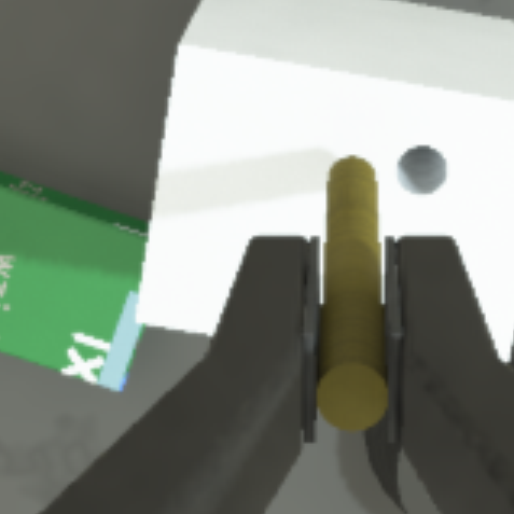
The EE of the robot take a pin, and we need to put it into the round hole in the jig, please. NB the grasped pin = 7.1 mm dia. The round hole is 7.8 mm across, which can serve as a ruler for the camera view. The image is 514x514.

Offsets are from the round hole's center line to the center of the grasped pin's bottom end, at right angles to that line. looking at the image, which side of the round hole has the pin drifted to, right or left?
left

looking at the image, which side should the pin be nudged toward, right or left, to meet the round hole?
right

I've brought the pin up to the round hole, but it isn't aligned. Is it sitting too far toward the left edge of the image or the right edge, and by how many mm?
The left edge, 10.1 mm

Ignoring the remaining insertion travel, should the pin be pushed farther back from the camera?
Yes.

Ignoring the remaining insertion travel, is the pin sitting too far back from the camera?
No.
